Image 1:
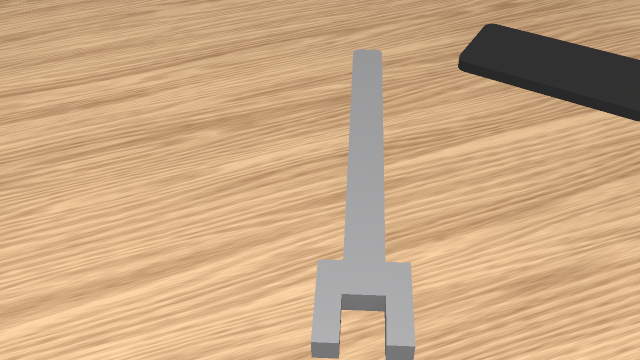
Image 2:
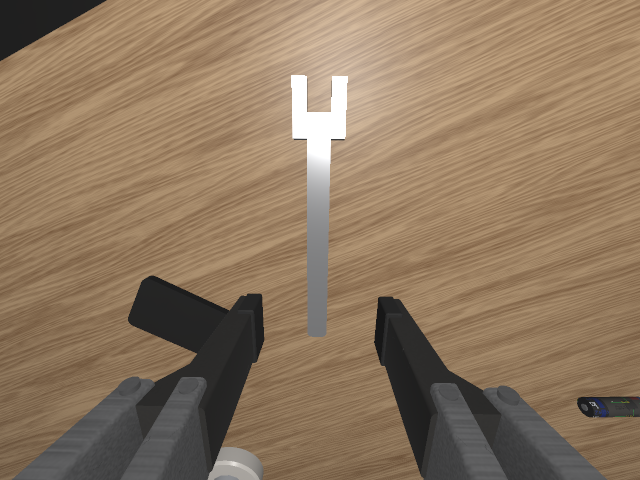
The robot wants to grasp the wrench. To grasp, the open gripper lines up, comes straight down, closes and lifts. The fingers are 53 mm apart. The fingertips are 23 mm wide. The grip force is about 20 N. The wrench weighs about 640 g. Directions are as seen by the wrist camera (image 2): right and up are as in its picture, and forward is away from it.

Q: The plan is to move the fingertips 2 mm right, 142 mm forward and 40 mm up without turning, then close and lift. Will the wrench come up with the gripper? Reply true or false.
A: true

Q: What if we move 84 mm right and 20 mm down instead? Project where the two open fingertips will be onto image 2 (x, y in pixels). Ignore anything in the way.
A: (442, 359) and (555, 361)

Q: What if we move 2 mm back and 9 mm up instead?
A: (262, 299) and (377, 302)

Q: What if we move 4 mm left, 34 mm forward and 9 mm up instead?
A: (269, 285) and (356, 287)
